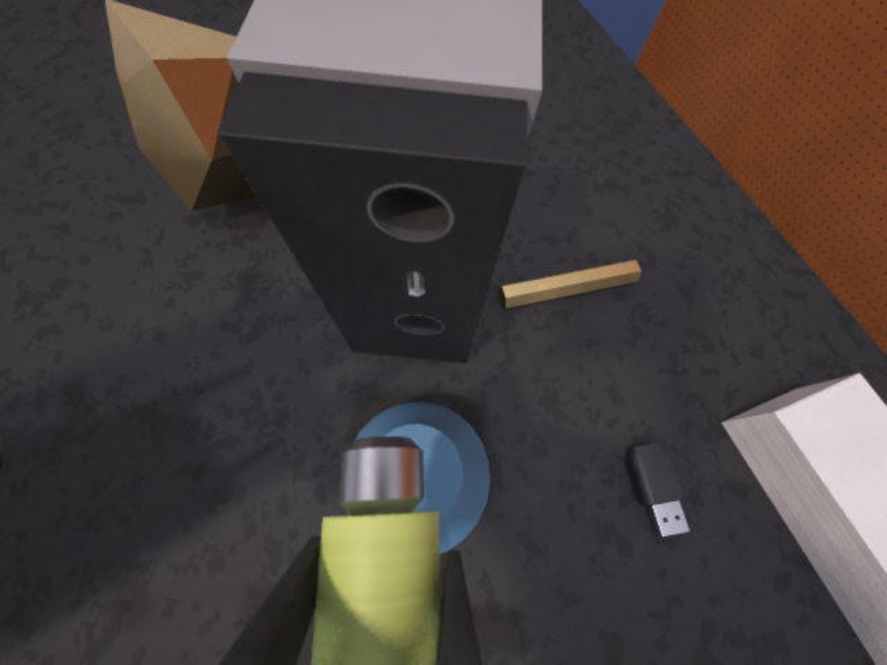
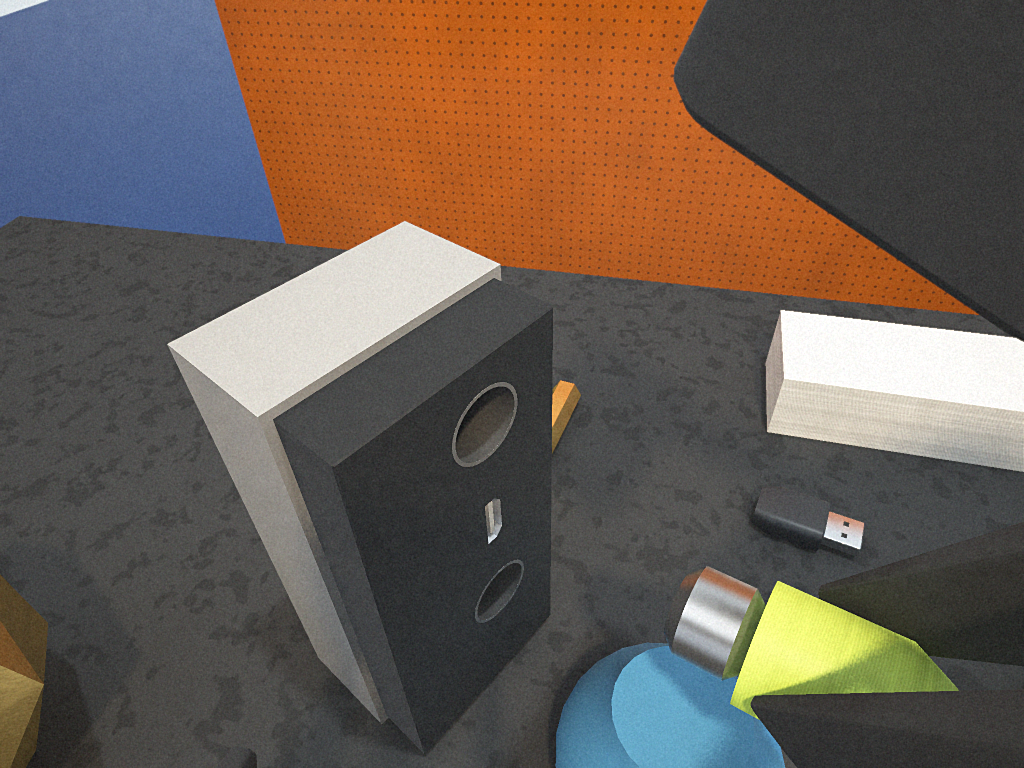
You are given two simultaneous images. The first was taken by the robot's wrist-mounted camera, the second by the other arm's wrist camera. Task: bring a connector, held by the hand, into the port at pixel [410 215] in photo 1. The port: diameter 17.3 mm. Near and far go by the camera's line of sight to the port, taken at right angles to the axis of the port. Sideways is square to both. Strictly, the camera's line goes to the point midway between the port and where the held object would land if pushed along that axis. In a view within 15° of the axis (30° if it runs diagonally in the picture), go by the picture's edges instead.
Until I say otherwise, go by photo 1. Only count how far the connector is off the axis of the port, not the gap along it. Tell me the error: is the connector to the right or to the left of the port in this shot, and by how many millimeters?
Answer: To the right, 2 millimeters

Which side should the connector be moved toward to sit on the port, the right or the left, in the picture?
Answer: left

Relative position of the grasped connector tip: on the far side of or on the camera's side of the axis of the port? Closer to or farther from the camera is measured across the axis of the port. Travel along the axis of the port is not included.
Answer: Far side

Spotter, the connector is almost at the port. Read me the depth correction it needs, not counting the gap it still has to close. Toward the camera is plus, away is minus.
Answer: +15 mm

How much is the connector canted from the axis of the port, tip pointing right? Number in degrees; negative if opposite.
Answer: -7

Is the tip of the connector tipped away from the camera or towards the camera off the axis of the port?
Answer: Away

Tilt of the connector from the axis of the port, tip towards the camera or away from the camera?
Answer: Away

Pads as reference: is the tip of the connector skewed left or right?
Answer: Left
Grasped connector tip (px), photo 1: [383, 440]
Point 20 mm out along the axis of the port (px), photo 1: [397, 296]
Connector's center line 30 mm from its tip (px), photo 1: [379, 613]
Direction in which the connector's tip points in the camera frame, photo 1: [-0.05, -0.91, 0.41]
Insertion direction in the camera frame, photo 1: [0.09, -0.92, 0.37]
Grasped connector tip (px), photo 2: [677, 603]
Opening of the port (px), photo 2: [485, 425]
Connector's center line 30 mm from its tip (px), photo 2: [854, 690]
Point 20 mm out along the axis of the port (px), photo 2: [564, 474]
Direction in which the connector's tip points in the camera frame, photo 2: [-0.83, -0.31, 0.46]
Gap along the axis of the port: 4.7 cm
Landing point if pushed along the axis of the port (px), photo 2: [488, 475]
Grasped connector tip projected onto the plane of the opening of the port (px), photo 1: [411, 254]
